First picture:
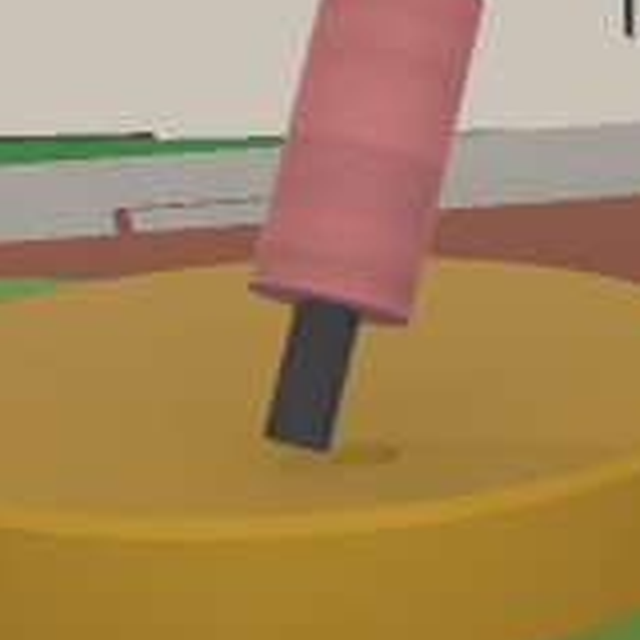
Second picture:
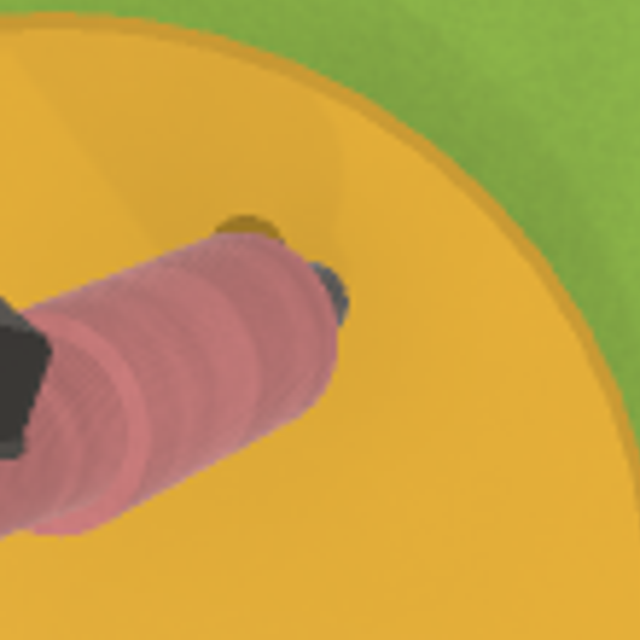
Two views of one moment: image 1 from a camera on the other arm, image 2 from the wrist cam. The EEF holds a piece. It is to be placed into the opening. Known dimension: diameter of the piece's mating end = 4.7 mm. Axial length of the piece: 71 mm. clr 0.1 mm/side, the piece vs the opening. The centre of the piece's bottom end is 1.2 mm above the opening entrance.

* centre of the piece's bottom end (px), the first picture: (295, 445)
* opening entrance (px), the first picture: (365, 455)
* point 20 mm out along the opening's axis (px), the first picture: (354, 169)
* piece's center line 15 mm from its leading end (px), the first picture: (346, 233)
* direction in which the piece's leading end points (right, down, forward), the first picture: [-0.21, 0.95, -0.25]
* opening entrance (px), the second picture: (246, 256)
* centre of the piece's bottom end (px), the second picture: (313, 299)
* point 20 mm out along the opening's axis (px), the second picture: (251, 281)
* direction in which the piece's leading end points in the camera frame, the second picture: [0.36, -0.20, 0.91]
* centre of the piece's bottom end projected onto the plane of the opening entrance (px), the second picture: (313, 298)
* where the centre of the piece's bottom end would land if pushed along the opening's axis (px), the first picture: (296, 461)

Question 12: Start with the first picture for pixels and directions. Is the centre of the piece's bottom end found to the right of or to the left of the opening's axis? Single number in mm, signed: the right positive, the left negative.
-4.7

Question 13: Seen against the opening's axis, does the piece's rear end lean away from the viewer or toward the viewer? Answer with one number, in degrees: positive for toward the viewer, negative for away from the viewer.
-22

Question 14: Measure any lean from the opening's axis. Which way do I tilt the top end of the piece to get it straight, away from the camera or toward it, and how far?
Toward the camera, 22 degrees

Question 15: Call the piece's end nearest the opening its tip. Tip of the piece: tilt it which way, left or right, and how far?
16° to the right

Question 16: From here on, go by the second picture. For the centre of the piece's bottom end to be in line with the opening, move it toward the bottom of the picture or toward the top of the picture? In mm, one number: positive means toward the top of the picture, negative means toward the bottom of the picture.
+2.5

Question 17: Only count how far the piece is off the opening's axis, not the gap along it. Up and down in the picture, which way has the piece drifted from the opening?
Down

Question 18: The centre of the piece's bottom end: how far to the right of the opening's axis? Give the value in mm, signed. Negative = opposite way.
+4.0

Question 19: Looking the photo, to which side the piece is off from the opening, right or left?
Right
